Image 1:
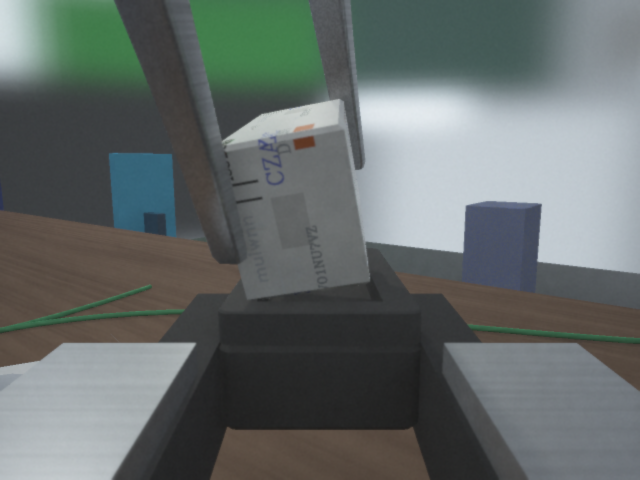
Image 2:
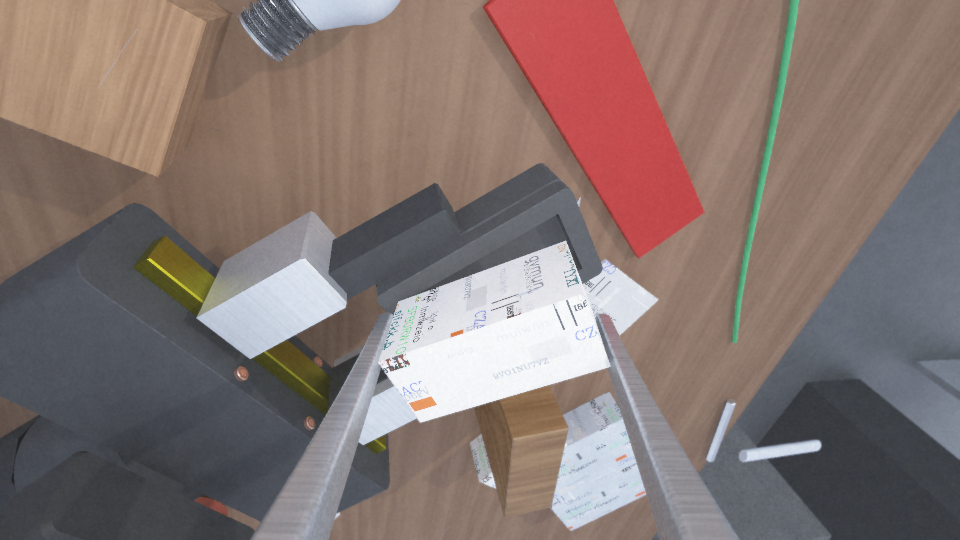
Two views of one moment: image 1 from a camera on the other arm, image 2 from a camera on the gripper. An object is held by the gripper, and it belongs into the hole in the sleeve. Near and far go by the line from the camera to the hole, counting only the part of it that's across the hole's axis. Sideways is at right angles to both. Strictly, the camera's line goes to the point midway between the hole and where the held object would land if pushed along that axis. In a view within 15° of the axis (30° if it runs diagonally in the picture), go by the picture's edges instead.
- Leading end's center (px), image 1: (316, 242)
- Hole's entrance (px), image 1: (319, 270)
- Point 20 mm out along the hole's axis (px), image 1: (319, 192)
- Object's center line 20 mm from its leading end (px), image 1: (299, 163)
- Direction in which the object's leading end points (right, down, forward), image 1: [0.19, 0.92, 0.35]
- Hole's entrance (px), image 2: (496, 284)
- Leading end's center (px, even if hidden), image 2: (493, 301)
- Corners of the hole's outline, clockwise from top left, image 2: (403, 302), (558, 213), (582, 268), (441, 347)
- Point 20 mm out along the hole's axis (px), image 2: (514, 323)
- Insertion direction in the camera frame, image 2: [-0.24, -0.54, 0.81]
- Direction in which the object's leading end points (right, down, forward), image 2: [0.03, -0.49, 0.87]
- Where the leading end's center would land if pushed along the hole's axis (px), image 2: (487, 287)
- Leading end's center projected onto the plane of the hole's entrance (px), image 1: (316, 273)

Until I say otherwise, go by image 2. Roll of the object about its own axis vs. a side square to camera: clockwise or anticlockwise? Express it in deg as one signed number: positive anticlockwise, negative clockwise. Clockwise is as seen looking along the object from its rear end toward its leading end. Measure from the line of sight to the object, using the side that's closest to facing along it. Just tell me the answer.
23

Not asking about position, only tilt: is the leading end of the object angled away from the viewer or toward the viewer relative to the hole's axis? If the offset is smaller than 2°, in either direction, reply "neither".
Away

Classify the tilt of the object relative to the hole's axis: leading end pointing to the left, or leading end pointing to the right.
Right

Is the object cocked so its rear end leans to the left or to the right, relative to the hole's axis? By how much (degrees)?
13° left

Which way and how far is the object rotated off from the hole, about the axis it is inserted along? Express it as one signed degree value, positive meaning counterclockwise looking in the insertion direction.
-4°

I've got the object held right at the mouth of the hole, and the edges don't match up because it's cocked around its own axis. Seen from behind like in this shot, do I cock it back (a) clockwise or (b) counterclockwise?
b

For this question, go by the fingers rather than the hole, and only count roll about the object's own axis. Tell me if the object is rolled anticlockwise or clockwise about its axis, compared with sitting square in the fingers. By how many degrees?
23° anticlockwise

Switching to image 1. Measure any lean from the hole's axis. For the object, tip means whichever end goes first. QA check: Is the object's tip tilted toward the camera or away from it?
The tip is tilted 12° away from the camera.

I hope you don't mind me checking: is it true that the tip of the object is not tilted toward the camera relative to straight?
Yes
